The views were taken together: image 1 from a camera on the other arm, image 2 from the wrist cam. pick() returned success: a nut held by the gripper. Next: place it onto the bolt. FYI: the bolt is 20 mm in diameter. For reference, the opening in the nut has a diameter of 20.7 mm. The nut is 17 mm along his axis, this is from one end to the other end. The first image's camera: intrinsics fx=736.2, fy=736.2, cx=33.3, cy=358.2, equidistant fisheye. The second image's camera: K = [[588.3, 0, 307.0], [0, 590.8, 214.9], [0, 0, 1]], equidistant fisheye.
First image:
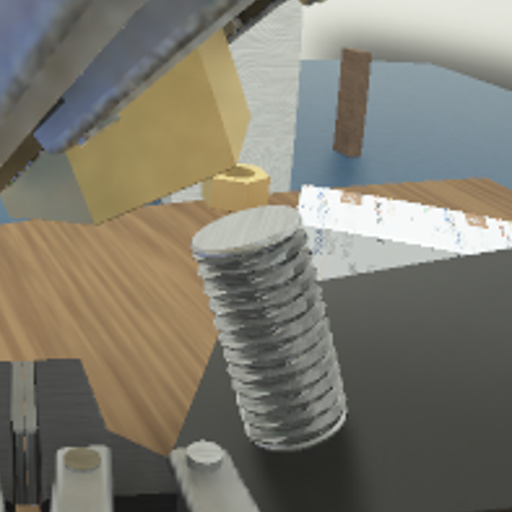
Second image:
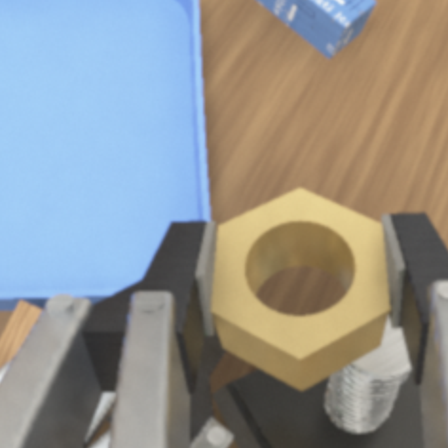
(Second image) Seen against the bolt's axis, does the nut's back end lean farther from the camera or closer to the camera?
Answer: closer
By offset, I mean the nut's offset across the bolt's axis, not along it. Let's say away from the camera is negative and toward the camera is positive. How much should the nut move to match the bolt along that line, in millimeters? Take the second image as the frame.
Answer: -8 mm
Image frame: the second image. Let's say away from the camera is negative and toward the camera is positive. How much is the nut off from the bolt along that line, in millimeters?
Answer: +8 mm
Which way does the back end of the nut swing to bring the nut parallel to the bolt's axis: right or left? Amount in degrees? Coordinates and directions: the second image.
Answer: right, 3 degrees
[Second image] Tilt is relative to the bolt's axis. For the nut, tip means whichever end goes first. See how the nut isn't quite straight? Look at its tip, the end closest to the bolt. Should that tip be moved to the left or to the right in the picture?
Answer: Left
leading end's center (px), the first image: [133, 165]
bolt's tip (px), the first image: [244, 226]
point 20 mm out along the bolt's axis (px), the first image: [207, 110]
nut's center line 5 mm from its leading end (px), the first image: [121, 133]
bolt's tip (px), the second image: [380, 340]
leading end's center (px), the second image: [301, 307]
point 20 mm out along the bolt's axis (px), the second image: [396, 294]
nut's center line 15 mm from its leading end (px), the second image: [300, 271]
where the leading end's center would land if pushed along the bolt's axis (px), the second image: [296, 349]
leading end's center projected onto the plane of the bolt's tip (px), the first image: [175, 283]
